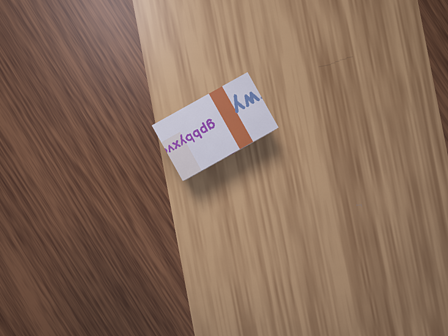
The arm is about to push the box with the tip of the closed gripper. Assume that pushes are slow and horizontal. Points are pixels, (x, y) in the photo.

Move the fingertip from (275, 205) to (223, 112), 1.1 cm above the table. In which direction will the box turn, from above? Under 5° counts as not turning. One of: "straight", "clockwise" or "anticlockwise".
anticlockwise
